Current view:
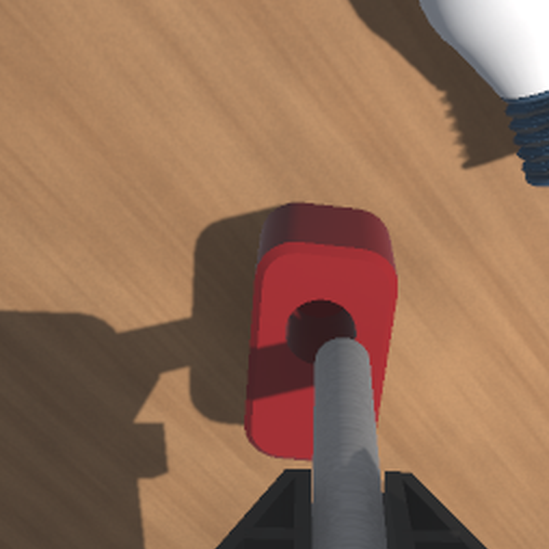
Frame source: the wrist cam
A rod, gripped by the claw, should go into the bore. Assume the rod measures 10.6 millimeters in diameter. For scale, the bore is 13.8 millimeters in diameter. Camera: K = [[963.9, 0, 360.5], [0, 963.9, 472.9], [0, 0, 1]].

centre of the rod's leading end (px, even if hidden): [342, 362]
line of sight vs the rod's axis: 24°
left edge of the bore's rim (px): [284, 333]
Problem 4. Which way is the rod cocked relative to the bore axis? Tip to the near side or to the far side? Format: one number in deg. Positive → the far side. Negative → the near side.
2
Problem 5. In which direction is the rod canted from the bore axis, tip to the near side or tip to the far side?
far side
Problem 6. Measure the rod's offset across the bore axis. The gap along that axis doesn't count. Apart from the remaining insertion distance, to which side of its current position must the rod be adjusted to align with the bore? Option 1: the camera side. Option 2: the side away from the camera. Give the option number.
1
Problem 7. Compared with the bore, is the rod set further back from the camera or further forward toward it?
Further back
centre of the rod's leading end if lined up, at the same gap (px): [320, 340]
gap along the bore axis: 3.2 mm
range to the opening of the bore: 18.9 cm
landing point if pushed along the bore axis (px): [341, 354]
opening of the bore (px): [320, 333]
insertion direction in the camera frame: [-0.04, -0.55, 0.84]
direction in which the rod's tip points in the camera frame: [-0.03, -0.52, 0.86]
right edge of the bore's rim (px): [356, 332]
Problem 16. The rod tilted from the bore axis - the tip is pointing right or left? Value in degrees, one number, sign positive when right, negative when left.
0
